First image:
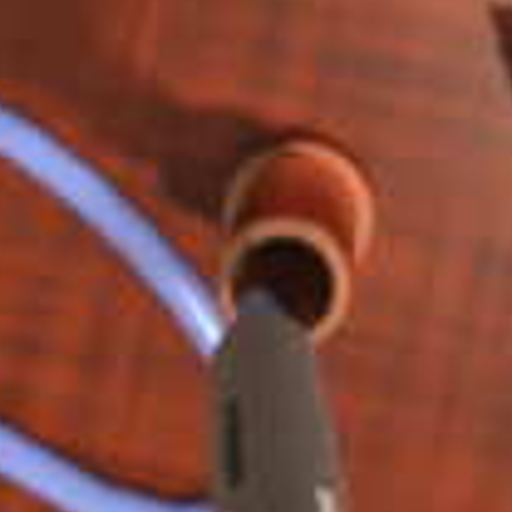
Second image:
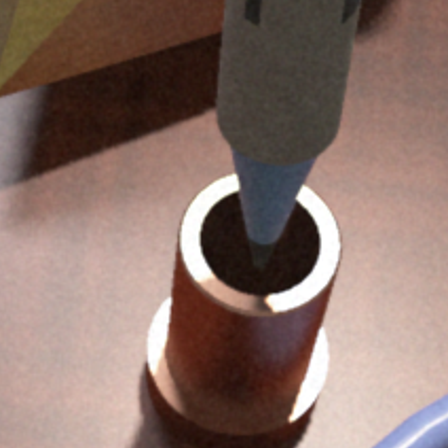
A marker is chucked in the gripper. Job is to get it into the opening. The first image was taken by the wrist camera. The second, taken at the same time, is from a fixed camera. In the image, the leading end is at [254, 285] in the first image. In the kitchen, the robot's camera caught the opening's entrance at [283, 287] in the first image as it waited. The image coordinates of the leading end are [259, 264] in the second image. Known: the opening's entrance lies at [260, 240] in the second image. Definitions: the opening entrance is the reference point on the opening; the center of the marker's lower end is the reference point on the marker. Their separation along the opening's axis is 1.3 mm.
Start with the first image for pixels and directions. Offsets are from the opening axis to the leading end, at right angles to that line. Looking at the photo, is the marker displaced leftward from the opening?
Yes
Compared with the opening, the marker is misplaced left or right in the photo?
Left
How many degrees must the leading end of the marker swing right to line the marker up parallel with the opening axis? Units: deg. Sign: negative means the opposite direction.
8
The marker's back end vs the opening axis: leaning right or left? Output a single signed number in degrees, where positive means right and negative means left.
8
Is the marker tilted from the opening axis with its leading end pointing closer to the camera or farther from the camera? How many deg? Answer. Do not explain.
2 degrees farther
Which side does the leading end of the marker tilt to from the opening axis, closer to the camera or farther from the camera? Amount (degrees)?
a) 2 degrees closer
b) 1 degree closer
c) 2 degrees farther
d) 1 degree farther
c
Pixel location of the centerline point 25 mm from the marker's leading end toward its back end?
[263, 367]
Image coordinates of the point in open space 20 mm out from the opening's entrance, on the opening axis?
[269, 351]
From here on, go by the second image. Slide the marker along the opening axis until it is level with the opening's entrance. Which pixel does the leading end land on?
[258, 269]
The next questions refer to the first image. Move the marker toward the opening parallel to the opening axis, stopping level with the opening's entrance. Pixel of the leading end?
[255, 282]
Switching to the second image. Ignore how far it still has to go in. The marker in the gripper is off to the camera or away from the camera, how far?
To the camera, 3.6 mm.
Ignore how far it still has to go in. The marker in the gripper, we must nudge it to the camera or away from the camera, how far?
Away from the camera, 3.6 mm.
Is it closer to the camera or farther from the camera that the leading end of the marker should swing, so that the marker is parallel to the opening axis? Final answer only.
farther
